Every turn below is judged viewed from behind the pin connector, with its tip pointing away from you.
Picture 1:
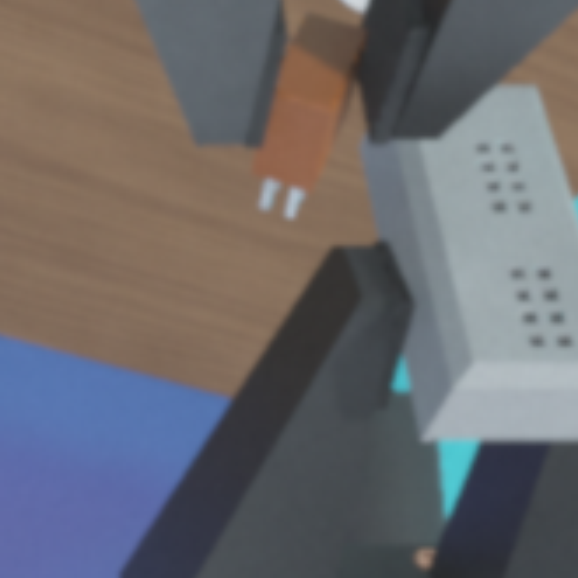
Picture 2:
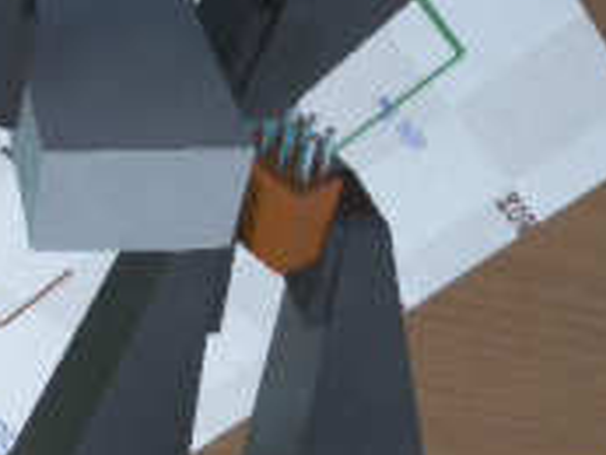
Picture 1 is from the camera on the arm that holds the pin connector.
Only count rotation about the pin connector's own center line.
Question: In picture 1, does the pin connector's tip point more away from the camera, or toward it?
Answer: Away

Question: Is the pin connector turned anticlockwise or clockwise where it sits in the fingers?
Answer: Clockwise

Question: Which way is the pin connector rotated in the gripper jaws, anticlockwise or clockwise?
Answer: Clockwise
